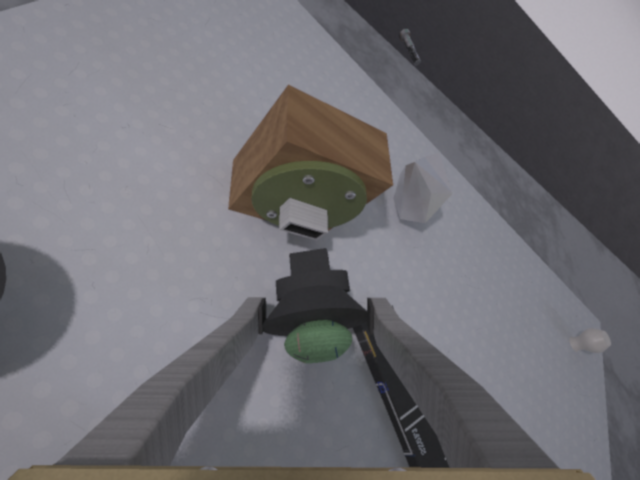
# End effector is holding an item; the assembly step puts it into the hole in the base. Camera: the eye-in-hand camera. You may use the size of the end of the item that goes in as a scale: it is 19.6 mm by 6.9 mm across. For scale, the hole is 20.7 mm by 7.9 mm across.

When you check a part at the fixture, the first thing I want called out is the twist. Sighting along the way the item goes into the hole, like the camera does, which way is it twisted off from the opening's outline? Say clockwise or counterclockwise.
counterclockwise

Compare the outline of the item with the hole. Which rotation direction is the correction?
Clockwise

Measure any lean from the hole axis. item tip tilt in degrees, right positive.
-5

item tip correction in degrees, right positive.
5

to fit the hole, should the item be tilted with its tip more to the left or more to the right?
right

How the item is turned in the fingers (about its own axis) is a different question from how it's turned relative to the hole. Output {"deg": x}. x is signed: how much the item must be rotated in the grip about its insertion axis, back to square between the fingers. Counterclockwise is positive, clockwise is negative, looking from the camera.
{"deg": -6}

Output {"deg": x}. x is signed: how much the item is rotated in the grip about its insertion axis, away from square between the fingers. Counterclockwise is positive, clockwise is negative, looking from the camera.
{"deg": 6}

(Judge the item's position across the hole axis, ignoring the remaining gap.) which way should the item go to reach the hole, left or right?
left

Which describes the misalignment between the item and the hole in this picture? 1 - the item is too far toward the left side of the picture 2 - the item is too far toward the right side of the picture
2

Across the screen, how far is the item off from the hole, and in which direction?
2.5 mm to the right
